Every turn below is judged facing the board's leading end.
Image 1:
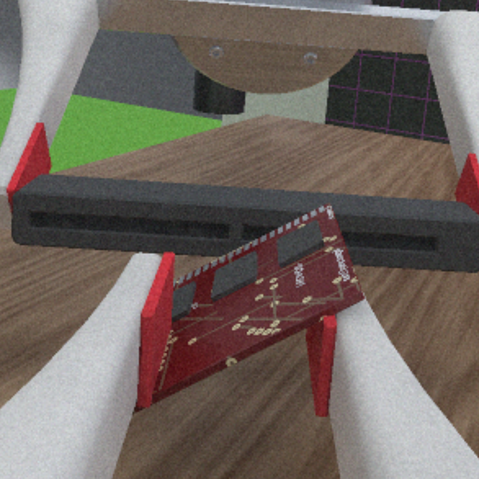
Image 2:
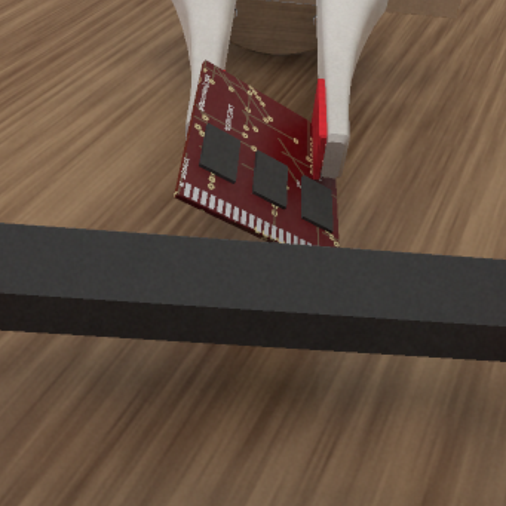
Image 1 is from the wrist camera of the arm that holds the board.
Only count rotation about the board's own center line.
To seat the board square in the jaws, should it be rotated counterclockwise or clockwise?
Counterclockwise
